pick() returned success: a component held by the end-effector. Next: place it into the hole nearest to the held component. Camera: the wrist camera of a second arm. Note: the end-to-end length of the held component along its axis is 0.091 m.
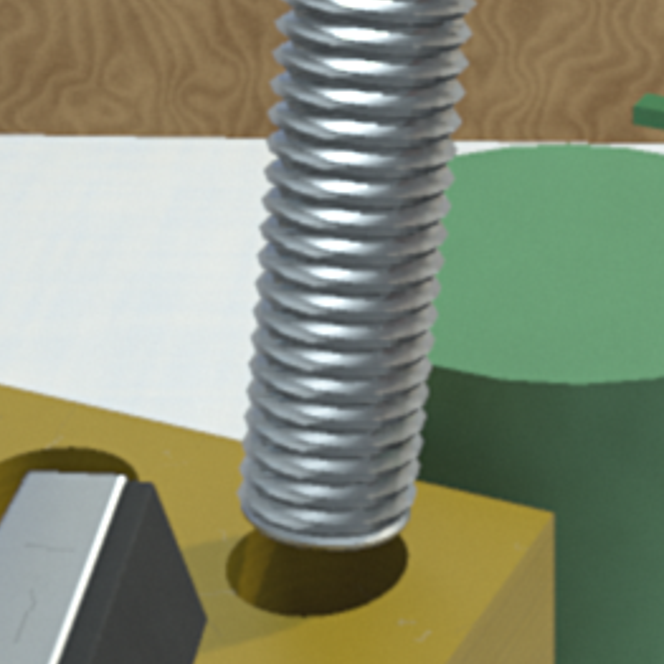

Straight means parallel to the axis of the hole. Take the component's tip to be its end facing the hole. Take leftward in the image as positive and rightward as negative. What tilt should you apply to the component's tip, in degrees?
-9°

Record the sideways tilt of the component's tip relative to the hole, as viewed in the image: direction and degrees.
Left, 9°

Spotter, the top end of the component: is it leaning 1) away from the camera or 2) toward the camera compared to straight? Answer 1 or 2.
1

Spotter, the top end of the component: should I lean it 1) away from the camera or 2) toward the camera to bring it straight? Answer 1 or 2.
2

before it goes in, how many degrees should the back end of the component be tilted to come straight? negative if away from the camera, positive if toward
+6°

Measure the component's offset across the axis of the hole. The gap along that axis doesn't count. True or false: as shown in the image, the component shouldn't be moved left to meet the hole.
False

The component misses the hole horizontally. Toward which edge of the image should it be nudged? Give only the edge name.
left

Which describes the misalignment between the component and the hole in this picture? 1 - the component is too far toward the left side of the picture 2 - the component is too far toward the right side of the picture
2
